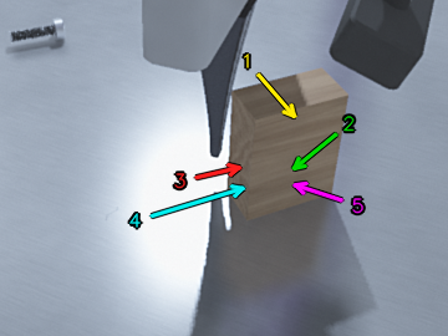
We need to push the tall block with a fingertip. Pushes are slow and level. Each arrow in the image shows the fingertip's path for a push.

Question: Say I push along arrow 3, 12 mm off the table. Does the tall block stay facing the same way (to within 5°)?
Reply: No.
